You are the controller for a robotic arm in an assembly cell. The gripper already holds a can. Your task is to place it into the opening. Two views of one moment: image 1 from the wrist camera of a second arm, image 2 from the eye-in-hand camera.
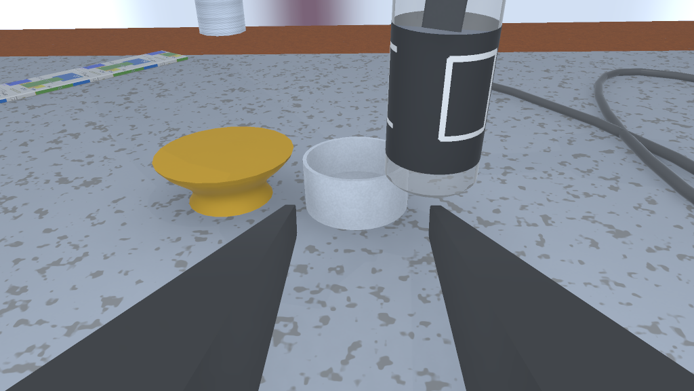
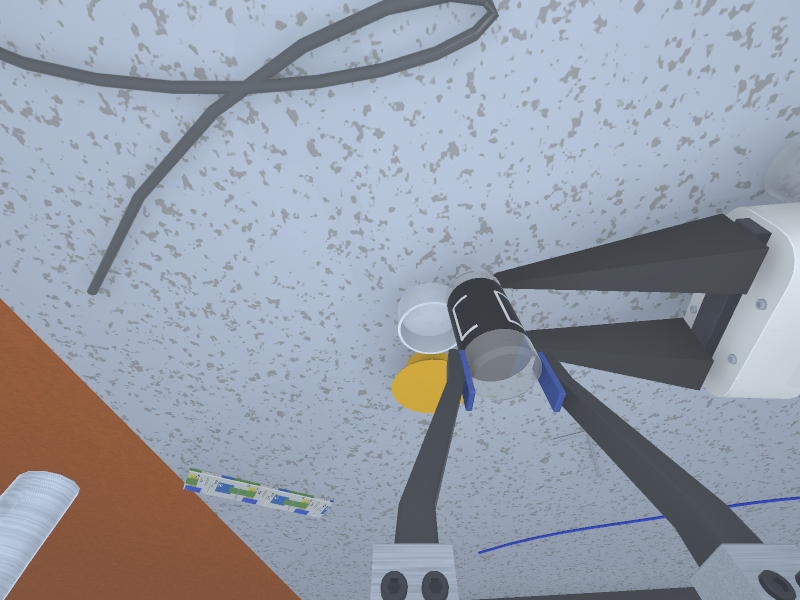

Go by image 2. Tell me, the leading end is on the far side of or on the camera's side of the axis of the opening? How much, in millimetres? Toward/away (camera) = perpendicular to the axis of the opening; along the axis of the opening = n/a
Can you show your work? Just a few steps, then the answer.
Image 2: leading end at (472, 293), opening at (431, 329)
Image 1: leading end at (429, 176), opening at (355, 156)
Let g be the gap along the axis, d the offset away from image 2's camera, and s the offset to the right in image 2
s ≈ 25.9 mm
In image 2 it looks -16.9 mm out along the axis: 0.65 g + 0.75 d - 0.07 s = -16.9
In image 1 it looks -7.0 mm out along the axis: 0.91 g - 0.02 d - 0.41 s = -7.0
Solving: g = 3.5 mm, d = -23.1 mm
=> Camera's side, 23.1 mm
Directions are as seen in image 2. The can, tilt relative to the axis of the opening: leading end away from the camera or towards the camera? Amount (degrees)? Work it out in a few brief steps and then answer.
Leading end at (472, 293)
50 mm back along its center line: (497, 357)
If it were straight, that would be at (492, 360)
The difference has a component of 1.7 px towards the camera
At about 1.66 px/mm, that's 1.7 / 1.66 = 1.0 mm
Its rear end leans asin(1.0 / 50) = 1° that way, so its leading end points away from the camera
=> Away, 1°
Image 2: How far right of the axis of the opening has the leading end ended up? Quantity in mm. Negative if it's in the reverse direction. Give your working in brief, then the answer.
Leading end at (472, 293), opening at (431, 329)
Gap along the axis ≈ 3.7 mm
Pushed straight in, it lands at (471, 289)
Its miss has a component of 46.0 px right
Scale that way ≈ 1.77 px/mm
Offset = 46.0 / 1.77 = 26.0 mm
=> 26.0
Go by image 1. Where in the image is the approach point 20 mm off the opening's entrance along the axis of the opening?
(355, 105)
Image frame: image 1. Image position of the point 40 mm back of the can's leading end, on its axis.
(442, 54)
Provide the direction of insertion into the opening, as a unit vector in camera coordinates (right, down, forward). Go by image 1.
[0.02, 0.87, 0.49]
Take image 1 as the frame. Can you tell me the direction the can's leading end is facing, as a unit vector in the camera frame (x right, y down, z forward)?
[0.00, 0.85, 0.53]
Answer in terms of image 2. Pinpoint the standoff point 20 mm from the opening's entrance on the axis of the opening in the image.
(434, 353)
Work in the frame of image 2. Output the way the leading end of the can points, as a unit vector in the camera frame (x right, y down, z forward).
[-0.06, -0.56, 0.82]
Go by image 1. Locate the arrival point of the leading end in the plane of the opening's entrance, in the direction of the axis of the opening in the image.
(429, 186)
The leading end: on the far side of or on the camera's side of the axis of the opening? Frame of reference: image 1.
Camera's side
